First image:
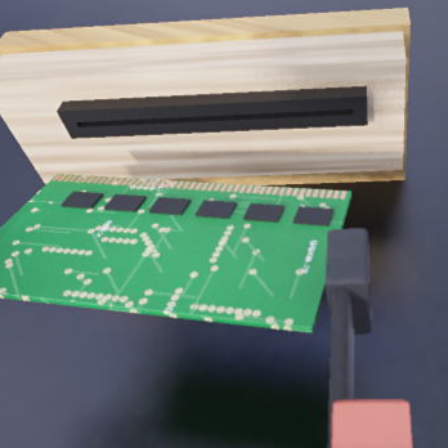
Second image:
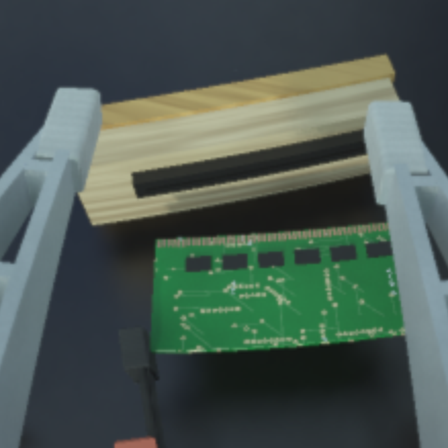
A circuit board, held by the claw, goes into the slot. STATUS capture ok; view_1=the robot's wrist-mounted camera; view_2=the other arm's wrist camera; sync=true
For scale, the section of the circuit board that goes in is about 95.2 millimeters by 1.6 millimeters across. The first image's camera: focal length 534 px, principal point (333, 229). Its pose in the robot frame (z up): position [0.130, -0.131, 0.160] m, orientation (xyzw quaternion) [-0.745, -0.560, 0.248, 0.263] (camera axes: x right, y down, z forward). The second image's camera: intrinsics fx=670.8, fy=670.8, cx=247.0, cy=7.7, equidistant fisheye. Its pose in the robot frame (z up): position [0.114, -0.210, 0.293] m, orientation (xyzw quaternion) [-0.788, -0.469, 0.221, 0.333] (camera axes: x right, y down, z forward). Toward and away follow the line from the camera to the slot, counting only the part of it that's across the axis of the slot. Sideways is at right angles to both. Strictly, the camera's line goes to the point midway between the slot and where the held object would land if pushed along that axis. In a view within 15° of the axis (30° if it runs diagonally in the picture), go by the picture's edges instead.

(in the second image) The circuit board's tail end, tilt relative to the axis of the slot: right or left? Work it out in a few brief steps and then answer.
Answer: Leading end at (275, 233)
50 mm back along its center line: (284, 343)
If it were straight, that would be at (305, 348)
The difference has a component of 19.2 px left
At about 2.8 px/mm, that's 19.2 / 2.8 = 6.9 mm
Its tail end leans asin(6.9 / 50) = 8° that way, so its leading end points right
Final answer: left
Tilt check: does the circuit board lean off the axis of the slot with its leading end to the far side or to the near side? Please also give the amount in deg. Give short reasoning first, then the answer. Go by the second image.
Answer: If it were straight, the circuit board would be seen about 63° from end-on
It's seen about 54° from end-on
Its tail end leans 63 - 54 = 9° to the near side, so its leading end points to the far side
Final answer: far side, 9°
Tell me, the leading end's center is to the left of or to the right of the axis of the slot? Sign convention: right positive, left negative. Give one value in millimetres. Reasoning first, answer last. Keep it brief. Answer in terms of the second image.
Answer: Leading end at (275, 233), slot at (257, 170)
Gap along the axis ≈ 30.8 mm
Pushed straight in, it lands at (258, 171)
Its miss has a component of 0.6 px right
Scale that way ≈ 2.36 px/mm
Offset = 0.6 / 2.36 = 0.3 mm
Final answer: 0.3
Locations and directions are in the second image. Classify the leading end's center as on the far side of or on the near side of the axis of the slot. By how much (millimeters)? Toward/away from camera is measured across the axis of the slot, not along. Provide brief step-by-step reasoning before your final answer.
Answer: The second image: leading end at (275, 233), slot at (257, 170)
The first image: leading end at (197, 183), slot at (212, 118)
Let g be the gap along the axis, d the offset away from the second image's camera, and s the offset to the right in the second image
s ≈ 0.2 mm
In the second image it looks 26.8 mm out along the axis: 0.84 g + 0.54 d = 26.8
In the first image it looks 1.1 mm across the axis (right is positive): 0.55 d + 0.84 s = 1.1
Solving: g = 30.8 mm, d = 1.7 mm
Final answer: far side, 1.7 mm
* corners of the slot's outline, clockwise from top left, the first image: (81, 122), (347, 109), (347, 115), (83, 127)
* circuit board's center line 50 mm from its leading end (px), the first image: (114, 305)
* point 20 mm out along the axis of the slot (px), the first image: (201, 156)
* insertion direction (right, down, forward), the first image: [0.03, -0.74, 0.67]
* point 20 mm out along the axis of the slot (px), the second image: (268, 209)
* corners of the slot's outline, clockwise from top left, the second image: (149, 188), (361, 147), (361, 150), (150, 190)
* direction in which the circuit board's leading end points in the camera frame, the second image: [-0.04, -0.56, 0.83]
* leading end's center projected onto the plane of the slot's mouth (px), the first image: (214, 122)
